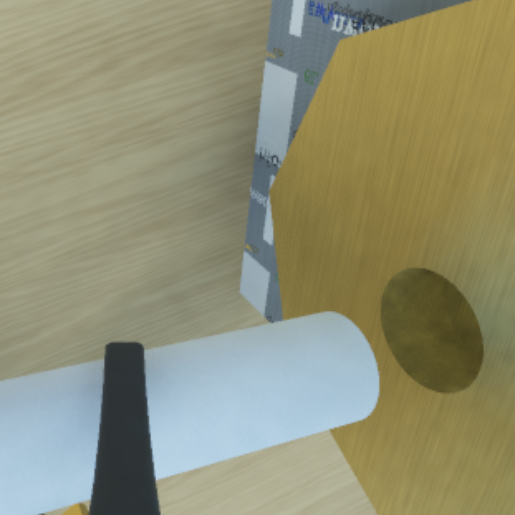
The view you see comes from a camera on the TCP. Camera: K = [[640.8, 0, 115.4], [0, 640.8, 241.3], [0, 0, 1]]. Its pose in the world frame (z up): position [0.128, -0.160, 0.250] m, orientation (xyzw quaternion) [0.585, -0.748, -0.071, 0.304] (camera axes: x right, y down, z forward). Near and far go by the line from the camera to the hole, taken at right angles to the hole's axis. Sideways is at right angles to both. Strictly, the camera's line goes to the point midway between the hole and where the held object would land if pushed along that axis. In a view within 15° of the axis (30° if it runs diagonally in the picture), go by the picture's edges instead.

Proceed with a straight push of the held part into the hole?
No. Tilt the held part's back end 2° down in the image and 2° farther from the camera, pivoting on its tip. Shift the held part 1.9 mm up in the image and 11.5 mm closer to the camera. Then slide it straight in.

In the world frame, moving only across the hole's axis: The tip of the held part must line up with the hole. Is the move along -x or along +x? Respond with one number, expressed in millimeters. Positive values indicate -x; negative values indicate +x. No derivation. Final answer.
-9.7

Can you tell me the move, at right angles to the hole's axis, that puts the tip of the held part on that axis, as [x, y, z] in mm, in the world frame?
[9.7, -1.3, 6.2]

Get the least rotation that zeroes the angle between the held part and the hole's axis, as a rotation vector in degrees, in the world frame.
[0, 0, 3]
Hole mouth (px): (427, 330)
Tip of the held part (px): (338, 365)
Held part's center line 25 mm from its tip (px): (251, 387)
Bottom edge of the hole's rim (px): (454, 393)
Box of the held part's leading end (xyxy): [304, 311, 379, 420]
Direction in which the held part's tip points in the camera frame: [0.93, -0.14, 0.35]
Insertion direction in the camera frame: [0.93, -0.19, 0.32]
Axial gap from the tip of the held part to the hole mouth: 18.8 mm
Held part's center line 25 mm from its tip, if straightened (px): (250, 392)
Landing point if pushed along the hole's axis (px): (399, 347)
